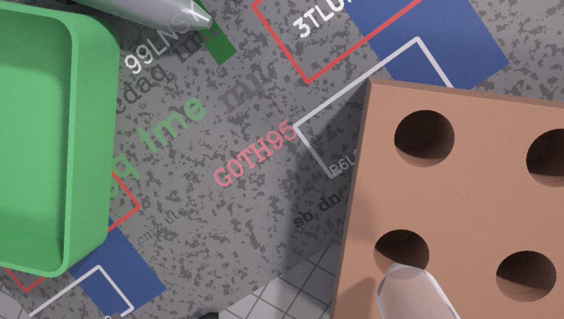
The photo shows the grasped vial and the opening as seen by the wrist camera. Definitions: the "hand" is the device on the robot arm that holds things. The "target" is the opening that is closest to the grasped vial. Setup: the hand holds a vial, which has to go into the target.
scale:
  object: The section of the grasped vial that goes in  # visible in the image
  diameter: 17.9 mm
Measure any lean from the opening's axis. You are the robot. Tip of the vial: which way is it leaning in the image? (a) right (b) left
b
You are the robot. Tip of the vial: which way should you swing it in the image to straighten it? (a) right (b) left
a
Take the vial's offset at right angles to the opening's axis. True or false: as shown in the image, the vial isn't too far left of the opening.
False
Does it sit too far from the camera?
No.
